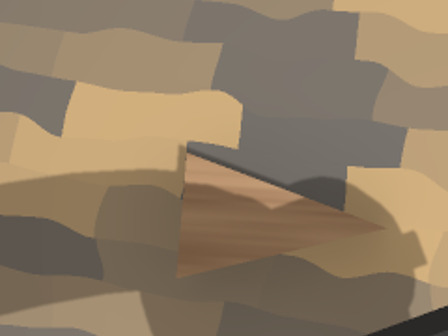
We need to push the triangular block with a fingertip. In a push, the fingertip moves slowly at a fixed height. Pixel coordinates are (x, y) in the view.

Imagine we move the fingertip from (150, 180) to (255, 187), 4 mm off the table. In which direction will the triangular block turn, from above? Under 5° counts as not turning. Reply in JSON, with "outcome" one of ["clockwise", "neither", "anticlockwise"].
{"outcome": "clockwise"}
